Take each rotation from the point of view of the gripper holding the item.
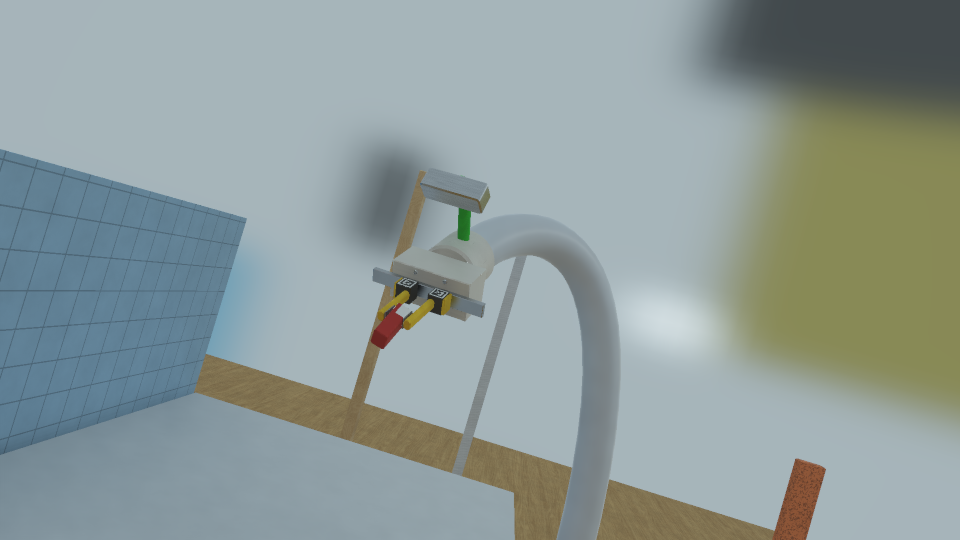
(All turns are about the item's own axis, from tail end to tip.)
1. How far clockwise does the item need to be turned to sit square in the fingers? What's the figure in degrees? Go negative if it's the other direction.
17
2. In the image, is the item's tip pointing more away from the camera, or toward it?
Toward
